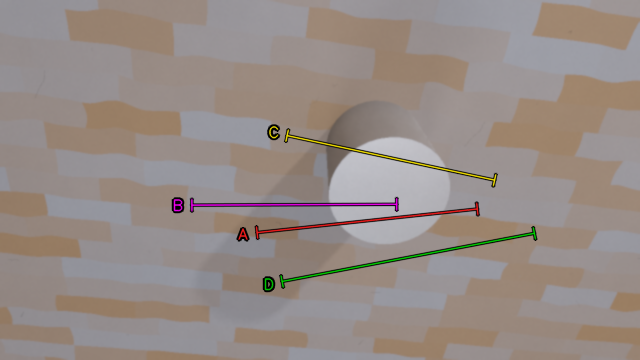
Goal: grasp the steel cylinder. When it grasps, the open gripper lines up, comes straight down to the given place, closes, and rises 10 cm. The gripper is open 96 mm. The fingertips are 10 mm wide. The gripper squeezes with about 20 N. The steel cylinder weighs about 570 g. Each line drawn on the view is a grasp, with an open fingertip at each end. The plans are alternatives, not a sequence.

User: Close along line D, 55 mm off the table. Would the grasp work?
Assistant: No.

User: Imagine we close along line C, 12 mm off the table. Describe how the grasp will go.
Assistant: It's held firmly, and lifts cleanly.
